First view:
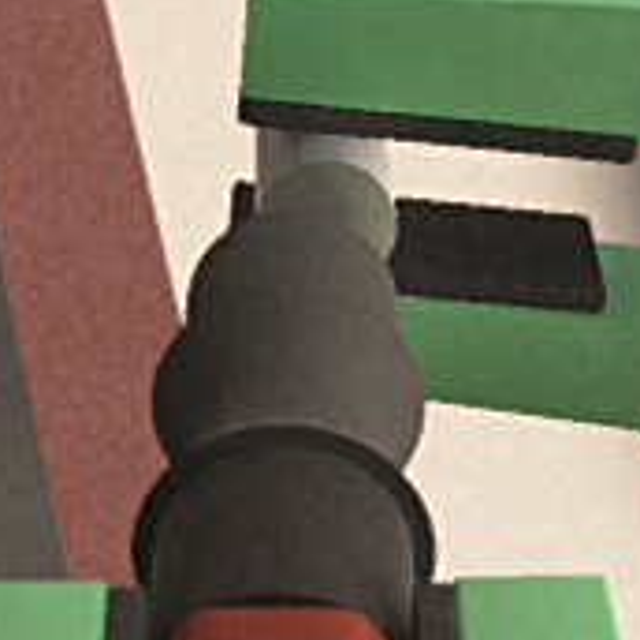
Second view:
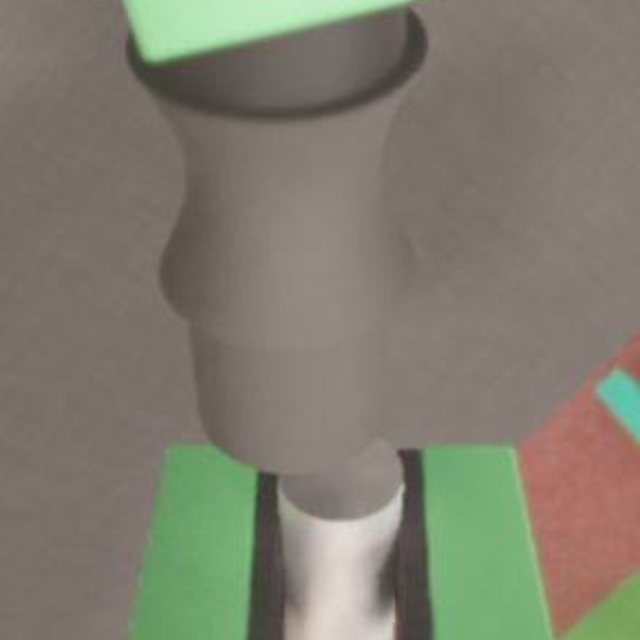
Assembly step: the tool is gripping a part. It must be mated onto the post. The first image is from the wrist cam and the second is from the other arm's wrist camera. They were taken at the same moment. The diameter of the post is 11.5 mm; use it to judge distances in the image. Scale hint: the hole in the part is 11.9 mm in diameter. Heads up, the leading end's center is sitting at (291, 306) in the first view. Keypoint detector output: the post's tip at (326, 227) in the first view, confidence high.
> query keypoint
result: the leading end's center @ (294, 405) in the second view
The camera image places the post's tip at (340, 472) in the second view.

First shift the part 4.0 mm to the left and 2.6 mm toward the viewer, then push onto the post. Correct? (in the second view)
Not yet. That move goes the wrong way. Move the part 4.0 mm to the right and 2.6 mm toward the viewer. Then push it straight on.
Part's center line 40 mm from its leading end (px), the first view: (282, 606)
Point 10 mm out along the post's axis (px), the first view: (329, 284)
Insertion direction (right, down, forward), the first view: [-0.02, -0.60, 0.80]
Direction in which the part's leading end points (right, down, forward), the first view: [0.01, -0.61, 0.79]
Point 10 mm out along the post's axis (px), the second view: (340, 396)
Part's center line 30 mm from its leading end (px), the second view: (280, 101)
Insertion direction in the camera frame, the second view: [0.00, 0.65, 0.76]
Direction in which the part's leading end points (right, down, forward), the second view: [0.00, 0.67, 0.74]
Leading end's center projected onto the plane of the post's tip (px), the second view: (296, 452)
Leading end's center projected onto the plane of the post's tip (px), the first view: (290, 270)

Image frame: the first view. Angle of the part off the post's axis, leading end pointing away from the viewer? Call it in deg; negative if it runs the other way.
0
